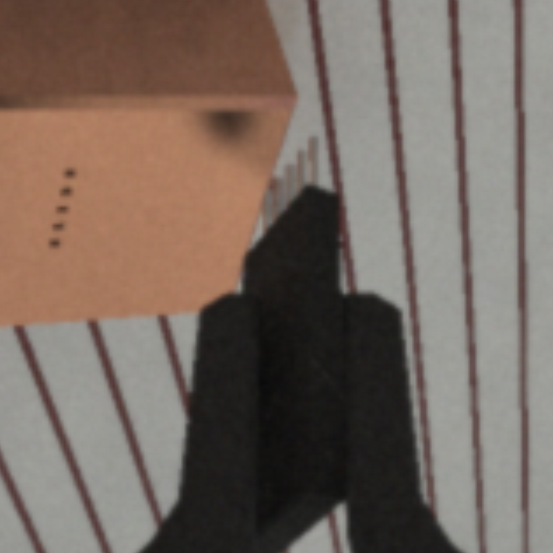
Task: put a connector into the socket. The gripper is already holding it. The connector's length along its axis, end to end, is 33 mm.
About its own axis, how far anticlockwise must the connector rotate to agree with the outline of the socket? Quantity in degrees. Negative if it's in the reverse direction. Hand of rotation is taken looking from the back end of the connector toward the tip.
14
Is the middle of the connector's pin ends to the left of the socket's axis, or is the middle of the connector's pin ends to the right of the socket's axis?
right
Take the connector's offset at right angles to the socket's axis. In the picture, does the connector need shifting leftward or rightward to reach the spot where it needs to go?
It needs shifting leftward.
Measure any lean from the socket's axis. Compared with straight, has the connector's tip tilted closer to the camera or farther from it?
Closer to the camera.
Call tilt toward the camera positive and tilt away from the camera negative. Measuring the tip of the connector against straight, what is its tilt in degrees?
+3°
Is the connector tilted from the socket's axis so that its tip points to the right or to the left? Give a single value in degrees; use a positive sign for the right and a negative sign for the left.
15
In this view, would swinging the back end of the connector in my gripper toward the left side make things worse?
Yes
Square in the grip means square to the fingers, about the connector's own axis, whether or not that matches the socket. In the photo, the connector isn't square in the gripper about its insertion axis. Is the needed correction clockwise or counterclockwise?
Counterclockwise
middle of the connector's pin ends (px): (290, 165)
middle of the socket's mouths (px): (62, 210)
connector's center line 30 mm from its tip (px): (287, 489)
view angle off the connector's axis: 53°
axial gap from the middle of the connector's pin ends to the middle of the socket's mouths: 2.1 mm
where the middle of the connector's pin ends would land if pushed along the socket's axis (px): (285, 150)
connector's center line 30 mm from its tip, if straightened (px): (379, 462)
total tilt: 15°
